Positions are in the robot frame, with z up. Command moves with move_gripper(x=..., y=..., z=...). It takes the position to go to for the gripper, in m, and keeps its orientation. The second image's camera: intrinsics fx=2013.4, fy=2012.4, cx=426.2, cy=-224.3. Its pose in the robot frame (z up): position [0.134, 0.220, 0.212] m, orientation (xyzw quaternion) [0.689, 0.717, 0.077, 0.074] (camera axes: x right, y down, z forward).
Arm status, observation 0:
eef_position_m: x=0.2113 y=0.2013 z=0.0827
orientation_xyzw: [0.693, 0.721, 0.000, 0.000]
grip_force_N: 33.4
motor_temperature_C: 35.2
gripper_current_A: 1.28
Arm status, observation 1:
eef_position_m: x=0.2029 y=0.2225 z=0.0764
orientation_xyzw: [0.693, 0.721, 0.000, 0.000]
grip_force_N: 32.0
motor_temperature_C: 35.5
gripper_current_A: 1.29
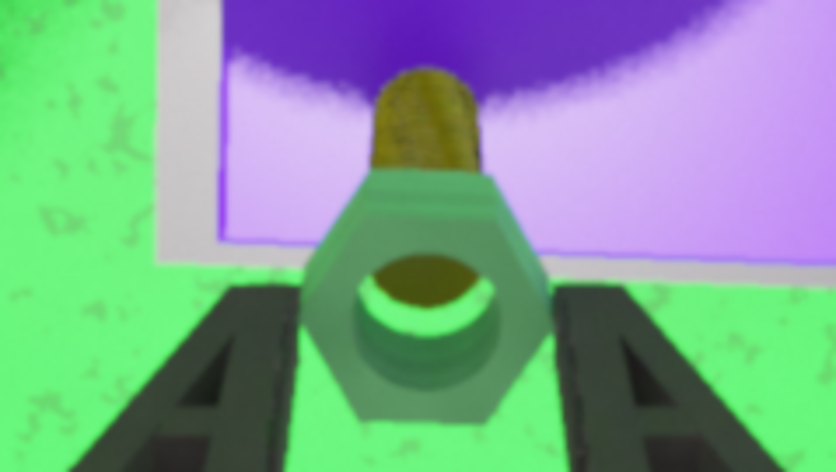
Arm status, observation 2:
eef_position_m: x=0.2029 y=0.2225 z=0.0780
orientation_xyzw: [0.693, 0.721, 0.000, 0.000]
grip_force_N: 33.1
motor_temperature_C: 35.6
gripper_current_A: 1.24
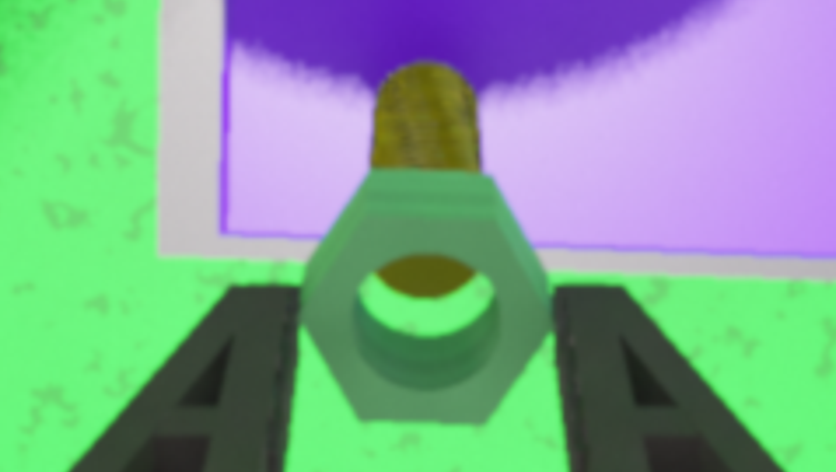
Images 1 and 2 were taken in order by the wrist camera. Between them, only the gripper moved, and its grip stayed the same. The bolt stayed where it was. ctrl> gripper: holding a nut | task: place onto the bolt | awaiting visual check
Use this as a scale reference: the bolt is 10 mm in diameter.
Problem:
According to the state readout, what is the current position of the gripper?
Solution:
x=0.2029 y=0.2225 z=0.0780
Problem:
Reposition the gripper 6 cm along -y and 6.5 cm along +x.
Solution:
move_gripper(x=0.2679, y=0.1625, z=0.0780)
